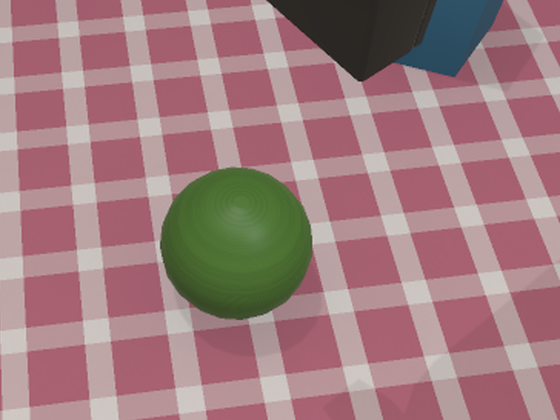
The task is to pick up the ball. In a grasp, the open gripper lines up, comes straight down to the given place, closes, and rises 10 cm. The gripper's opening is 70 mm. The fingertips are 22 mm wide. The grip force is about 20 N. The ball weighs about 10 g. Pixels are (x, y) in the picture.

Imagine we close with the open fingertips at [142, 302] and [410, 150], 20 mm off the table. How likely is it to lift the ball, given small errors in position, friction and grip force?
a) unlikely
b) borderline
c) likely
b
